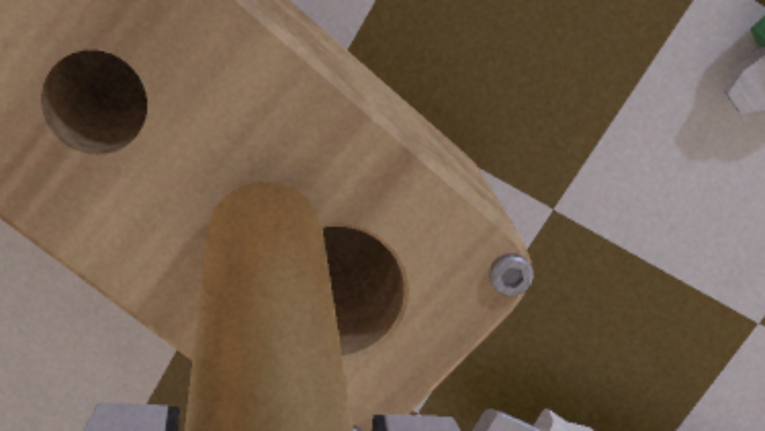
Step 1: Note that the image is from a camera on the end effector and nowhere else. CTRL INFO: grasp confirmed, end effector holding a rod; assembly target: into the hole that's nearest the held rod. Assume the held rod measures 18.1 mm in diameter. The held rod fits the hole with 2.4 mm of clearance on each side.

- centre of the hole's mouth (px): (334, 294)
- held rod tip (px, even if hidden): (264, 234)
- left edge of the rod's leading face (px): (218, 238)
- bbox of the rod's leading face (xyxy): [217, 189, 311, 278]
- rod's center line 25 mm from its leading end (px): (266, 294)
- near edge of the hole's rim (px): (329, 228)
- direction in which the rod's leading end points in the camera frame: [-0.03, -0.41, 0.91]
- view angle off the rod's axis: 19 degrees
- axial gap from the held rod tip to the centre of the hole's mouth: 2.9 mm
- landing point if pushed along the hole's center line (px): (264, 228)

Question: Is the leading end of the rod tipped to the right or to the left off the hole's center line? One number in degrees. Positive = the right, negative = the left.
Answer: 0

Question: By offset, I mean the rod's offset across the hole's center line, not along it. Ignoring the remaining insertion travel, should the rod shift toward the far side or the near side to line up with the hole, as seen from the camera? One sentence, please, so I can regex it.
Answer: It should shift toward the far side.
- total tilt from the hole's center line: 0 degrees
